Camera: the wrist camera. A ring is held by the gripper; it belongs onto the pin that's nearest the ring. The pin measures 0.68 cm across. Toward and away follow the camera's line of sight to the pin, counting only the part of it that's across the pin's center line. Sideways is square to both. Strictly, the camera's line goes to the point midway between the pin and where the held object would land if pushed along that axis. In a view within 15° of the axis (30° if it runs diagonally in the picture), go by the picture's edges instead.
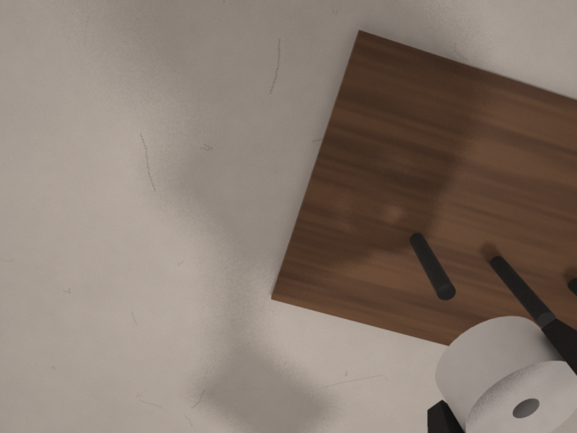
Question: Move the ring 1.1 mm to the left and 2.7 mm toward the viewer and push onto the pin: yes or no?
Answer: No. Swing the ring's back end 7 deg to the left and 11 deg toward the viewer, pivoting on its leading end. Then make that move, and push it straight on.
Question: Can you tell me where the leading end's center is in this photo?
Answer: [488, 360]
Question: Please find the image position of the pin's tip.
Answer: [446, 292]
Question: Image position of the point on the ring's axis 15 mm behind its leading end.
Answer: [521, 402]
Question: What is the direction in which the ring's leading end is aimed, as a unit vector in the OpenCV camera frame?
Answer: [-0.19, -0.47, 0.86]
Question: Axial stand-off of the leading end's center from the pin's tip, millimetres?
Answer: 33.7 mm
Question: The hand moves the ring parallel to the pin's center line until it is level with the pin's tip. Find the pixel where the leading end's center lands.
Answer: [452, 296]
